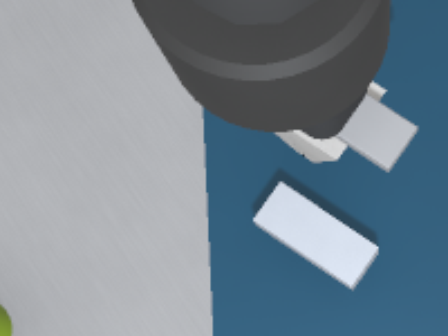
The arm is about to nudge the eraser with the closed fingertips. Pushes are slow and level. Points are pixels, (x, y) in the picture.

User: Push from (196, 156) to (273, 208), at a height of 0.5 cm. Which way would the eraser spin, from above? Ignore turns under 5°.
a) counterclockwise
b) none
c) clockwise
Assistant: b

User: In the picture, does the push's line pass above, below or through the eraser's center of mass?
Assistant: Through it

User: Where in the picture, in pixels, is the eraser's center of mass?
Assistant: (316, 236)

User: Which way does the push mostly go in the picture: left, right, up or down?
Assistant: right
